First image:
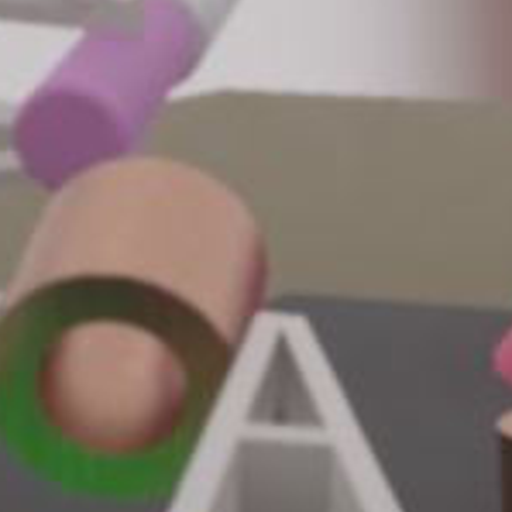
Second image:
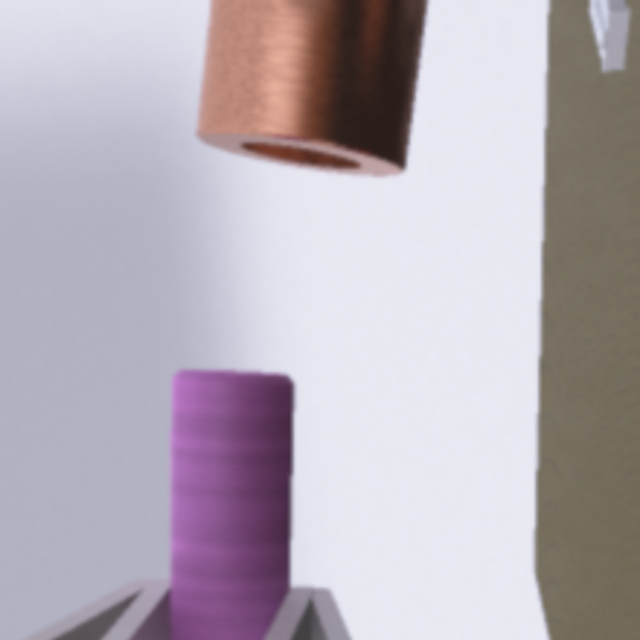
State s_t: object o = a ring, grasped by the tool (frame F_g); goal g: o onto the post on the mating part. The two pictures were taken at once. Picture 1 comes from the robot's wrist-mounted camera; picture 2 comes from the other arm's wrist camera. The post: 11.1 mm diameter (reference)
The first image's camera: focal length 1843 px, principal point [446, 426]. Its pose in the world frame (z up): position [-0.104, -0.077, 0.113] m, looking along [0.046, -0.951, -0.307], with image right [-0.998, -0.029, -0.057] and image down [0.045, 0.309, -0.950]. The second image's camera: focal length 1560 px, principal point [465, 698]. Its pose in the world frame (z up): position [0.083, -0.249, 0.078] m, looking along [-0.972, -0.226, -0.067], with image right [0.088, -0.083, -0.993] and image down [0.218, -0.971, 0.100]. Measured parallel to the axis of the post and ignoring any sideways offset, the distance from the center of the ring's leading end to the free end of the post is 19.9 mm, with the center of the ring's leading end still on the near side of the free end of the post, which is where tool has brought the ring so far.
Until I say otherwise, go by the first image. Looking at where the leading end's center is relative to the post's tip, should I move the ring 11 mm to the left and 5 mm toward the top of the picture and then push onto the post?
No. Swing the ring's back end 6 degrees toward the top of the picture, pivoting on its leading end. Then make that move, and slide it straight on.
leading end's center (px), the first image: [151, 264]
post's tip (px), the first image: [68, 140]
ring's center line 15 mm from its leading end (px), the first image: [125, 348]
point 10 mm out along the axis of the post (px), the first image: [43, 173]
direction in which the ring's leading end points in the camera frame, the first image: [0.00, -0.52, 0.86]
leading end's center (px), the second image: [301, 156]
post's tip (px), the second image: [233, 371]
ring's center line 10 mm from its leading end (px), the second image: [315, 44]
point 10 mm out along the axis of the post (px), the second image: [235, 256]
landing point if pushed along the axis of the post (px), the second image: [296, 371]
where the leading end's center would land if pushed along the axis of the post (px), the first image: [189, 190]
